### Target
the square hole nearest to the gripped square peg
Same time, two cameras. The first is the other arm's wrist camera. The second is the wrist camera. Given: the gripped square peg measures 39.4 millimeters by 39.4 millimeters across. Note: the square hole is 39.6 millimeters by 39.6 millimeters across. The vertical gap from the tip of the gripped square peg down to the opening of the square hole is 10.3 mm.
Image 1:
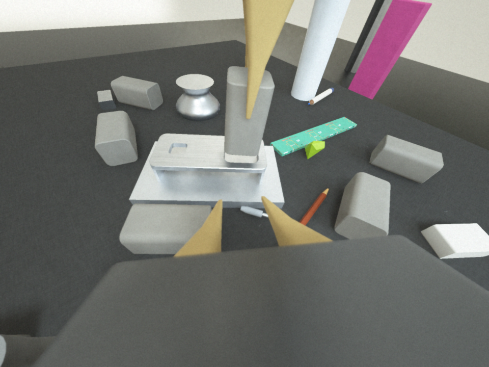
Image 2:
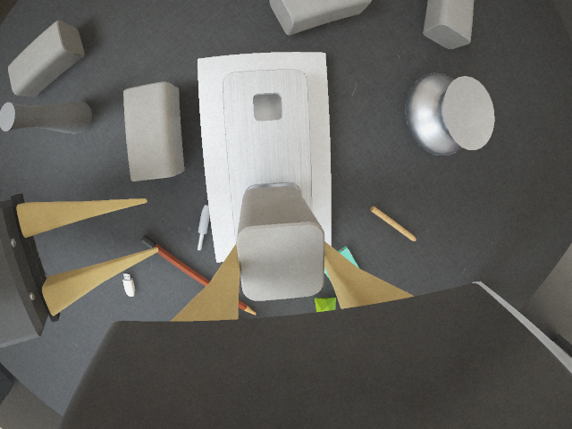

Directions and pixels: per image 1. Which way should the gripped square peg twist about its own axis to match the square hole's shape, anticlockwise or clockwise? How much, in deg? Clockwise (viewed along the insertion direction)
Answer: 0.0 degrees

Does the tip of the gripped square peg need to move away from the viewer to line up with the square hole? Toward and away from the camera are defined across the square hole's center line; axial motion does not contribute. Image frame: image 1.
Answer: yes

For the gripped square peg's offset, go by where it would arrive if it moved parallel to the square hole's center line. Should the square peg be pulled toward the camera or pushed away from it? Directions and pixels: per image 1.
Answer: pushed

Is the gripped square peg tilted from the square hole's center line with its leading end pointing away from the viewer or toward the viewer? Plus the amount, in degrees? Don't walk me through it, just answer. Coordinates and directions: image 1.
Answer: toward, 0.2 degrees

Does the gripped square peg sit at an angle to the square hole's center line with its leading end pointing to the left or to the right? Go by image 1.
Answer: left

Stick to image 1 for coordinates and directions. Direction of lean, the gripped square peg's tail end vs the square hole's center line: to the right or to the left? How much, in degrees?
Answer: right, 2.7 degrees

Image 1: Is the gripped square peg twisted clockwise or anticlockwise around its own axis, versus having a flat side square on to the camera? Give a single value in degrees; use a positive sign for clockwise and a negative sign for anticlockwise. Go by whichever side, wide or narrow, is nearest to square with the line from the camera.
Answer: -6.0
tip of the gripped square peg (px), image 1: [241, 144]
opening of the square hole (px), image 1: [241, 150]
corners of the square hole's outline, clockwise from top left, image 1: [225, 140], [256, 141], [258, 162], [224, 161]
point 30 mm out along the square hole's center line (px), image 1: [242, 129]
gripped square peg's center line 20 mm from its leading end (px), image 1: [243, 129]
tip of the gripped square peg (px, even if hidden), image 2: [272, 214]
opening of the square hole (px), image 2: [273, 211]
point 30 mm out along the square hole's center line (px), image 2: [276, 223]
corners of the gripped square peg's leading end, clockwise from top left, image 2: [243, 190], [298, 186], [299, 236], [248, 240]
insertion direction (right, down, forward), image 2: [-0.08, -0.31, 0.95]
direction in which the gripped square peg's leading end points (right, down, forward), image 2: [-0.09, -0.35, 0.93]
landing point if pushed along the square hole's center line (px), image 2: [271, 210]
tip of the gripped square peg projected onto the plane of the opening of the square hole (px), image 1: [240, 151]
